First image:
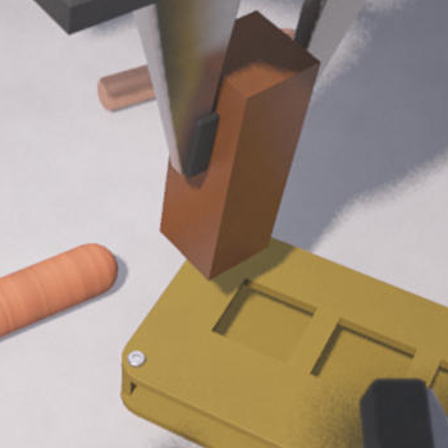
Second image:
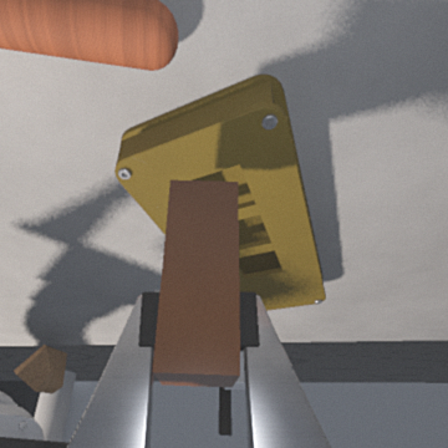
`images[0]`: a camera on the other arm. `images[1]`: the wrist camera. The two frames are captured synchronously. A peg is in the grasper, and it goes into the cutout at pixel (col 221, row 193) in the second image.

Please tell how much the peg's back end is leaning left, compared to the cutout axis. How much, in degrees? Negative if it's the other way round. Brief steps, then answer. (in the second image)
Tip at [203, 203]
50 mm back along its center line: [198, 342]
If it were straight, that would be at [198, 339]
The difference has a component of 0.1 px left
At about 3.49 px/mm, that's 0.1 / 3.49 = 0.0 mm
Its back end leans asin(0.0 / 50) = 0° that way
=> 0

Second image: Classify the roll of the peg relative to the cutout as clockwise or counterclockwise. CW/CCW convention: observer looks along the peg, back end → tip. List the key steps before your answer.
Across its tip, its midline runs from [172, 202] to [234, 204]
Matched to the cutout, that would run from [176, 210] to [233, 195]
So it's rolled about 24° clockwise
=> Clockwise

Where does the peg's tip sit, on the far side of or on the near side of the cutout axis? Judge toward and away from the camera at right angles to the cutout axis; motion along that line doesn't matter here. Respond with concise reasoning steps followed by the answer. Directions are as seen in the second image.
The second image: tip at [203, 203], cutout at [221, 193]
The first image: tip at [213, 239], cutout at [265, 319]
Let g be the gap along the axis, d the offset away from the second image's camera, and s the offset to the right in the second image
s ≈ -6.8 mm
In the second image it looks 3.1 mm out along the axis: 0.72 g + 0.7 d + 0.02 s = 3.1
In the first image it looks 18.7 mm out along the axis: 0.65 g - 0.46 d + 0.61 s = 18.7
Solving: g = 22.2 mm, d = -18.2 mm
=> Near side

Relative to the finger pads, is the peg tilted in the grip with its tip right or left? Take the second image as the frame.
Right

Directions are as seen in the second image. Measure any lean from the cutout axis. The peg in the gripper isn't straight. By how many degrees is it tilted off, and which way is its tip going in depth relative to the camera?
3°, tip toward the camera

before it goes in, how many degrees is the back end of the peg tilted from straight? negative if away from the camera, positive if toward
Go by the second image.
-3°

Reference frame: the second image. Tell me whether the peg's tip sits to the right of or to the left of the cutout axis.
Left

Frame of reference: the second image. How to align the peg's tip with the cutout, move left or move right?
Right
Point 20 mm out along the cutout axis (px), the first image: [275, 273]
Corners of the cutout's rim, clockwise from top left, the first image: [245, 277], [317, 307], [286, 363], [211, 330]
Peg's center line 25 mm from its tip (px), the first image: [227, 172]
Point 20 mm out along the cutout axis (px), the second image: [221, 231]
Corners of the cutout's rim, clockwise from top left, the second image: [184, 182], [239, 164], [256, 204], [206, 217]
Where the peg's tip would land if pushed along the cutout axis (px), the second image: [205, 158]
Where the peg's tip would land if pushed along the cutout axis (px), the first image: [206, 292]
